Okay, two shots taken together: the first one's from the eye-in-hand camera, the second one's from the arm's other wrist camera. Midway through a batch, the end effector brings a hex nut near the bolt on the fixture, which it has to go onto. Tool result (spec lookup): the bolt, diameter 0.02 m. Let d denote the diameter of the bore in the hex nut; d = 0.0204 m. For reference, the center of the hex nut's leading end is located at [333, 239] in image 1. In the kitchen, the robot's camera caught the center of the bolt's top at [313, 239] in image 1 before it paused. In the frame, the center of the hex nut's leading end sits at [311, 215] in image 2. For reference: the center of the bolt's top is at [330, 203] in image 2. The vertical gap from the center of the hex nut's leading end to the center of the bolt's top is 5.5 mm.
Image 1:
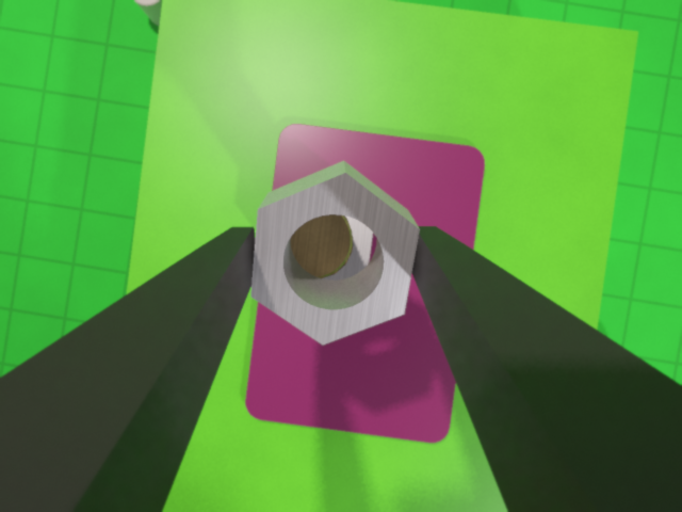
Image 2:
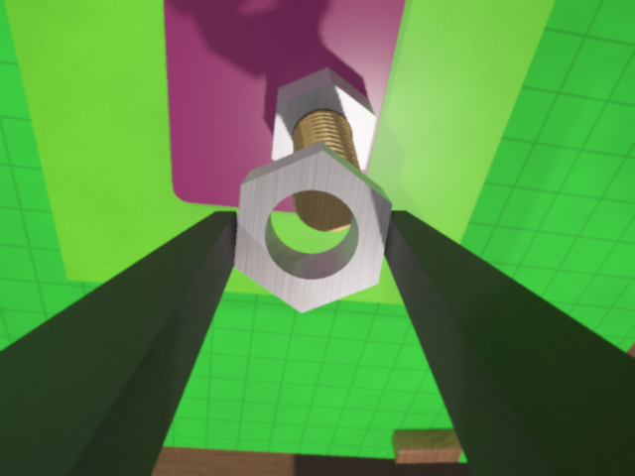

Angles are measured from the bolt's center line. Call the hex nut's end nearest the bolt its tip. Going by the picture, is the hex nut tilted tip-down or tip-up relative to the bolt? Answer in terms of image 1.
tip-up

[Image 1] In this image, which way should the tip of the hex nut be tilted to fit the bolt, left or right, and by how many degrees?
Right, 2 degrees

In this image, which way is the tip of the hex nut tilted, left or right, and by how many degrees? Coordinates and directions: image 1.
Left, 2 degrees

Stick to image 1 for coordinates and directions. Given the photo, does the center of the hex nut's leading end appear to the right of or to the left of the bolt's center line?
Right

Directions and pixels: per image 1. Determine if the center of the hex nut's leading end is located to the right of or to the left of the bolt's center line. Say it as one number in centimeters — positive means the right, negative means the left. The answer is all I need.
0.5
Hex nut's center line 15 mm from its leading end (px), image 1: [333, 260]
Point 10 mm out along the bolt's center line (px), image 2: [333, 225]
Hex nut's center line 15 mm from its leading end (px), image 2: [311, 233]
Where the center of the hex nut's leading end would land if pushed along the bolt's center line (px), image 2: [310, 203]
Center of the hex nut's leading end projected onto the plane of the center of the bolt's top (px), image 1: [334, 240]

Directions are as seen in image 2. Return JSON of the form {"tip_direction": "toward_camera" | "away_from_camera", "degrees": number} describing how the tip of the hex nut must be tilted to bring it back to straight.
{"tip_direction": "toward_camera", "degrees": 18}
